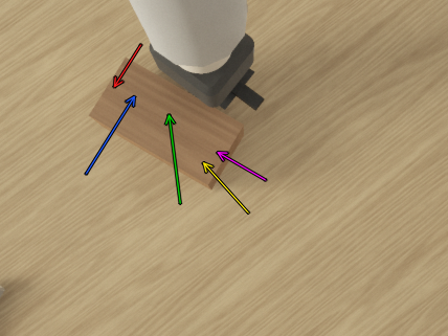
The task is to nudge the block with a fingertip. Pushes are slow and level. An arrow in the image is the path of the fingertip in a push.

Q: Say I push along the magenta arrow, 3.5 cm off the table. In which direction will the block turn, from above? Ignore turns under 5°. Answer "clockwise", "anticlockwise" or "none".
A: none
